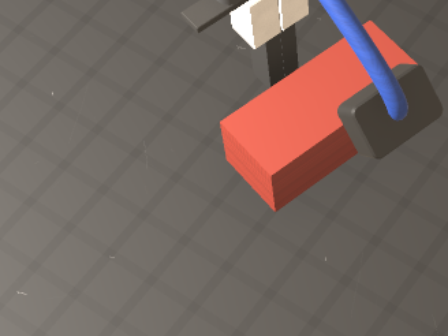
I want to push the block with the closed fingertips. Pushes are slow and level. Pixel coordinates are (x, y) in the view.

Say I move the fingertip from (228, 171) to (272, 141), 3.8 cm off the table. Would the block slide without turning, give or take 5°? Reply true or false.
true
